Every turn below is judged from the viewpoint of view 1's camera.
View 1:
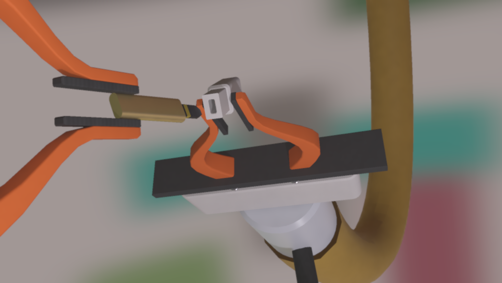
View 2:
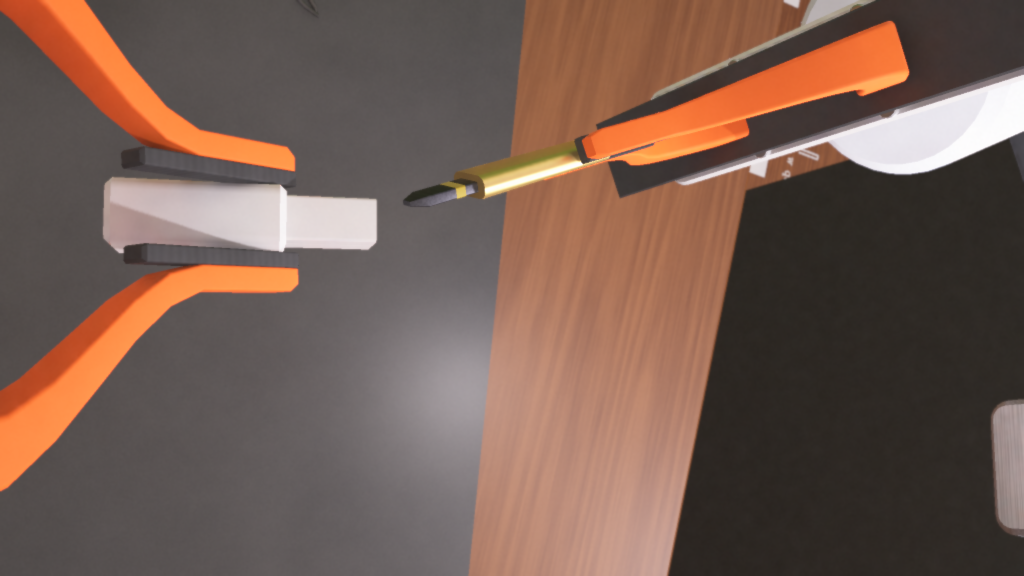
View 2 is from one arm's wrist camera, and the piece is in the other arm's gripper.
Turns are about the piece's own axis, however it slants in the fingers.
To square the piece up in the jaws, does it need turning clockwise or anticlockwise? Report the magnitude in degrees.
21 deg clockwise
